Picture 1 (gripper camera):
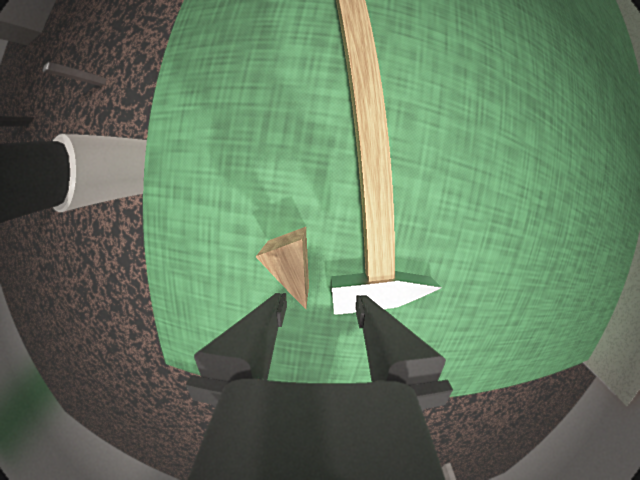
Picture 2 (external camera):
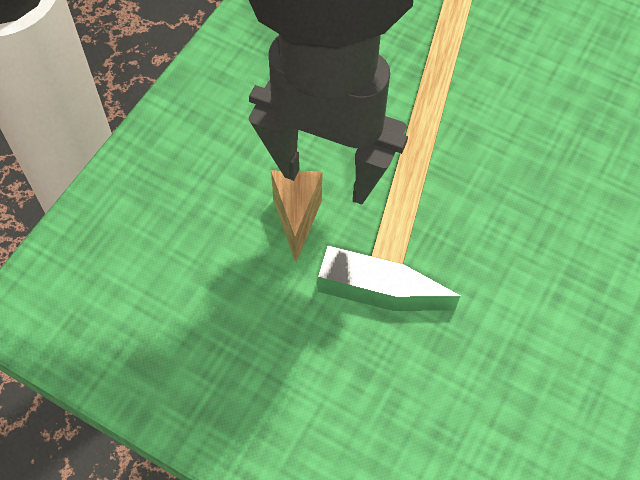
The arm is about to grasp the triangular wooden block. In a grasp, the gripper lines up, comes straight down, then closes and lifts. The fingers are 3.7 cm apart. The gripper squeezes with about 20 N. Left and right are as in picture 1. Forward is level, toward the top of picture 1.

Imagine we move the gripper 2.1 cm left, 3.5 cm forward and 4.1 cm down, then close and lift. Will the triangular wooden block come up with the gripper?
No

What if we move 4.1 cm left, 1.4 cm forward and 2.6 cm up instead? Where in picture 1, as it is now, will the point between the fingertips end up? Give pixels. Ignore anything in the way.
(226, 298)

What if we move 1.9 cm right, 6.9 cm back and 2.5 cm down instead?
(345, 361)

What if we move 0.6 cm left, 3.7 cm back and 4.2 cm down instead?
(314, 315)

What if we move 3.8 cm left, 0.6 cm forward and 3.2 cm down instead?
(263, 267)

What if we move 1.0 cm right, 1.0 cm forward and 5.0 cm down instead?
(335, 254)

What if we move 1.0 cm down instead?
(321, 292)

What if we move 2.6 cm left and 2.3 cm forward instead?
(270, 259)

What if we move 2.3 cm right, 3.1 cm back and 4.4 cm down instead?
(352, 307)
